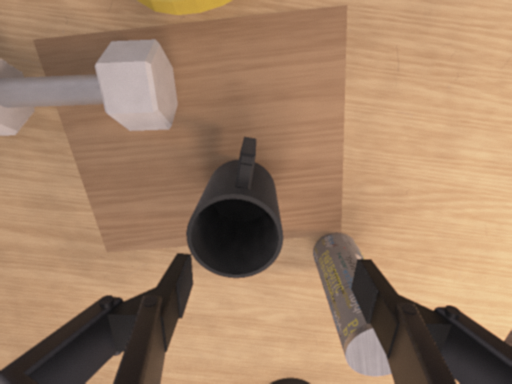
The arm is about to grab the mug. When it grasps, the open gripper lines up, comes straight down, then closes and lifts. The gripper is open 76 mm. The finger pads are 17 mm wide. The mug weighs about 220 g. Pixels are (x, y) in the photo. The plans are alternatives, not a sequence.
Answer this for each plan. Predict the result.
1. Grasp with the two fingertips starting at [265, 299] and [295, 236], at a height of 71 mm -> The fingers miss it, and close on air.
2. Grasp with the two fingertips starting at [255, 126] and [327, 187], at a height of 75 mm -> The fingers miss it, and close on air.
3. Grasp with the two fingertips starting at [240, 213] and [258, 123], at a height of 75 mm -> It's held firmly, and lifts cleanly.
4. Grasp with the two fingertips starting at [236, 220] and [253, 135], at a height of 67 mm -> It's held firmly, and lifts cleanly.
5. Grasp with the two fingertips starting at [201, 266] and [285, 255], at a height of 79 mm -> It slips out as the fingers close.
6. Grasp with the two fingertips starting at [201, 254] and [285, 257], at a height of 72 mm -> It slips out as the fingers close.
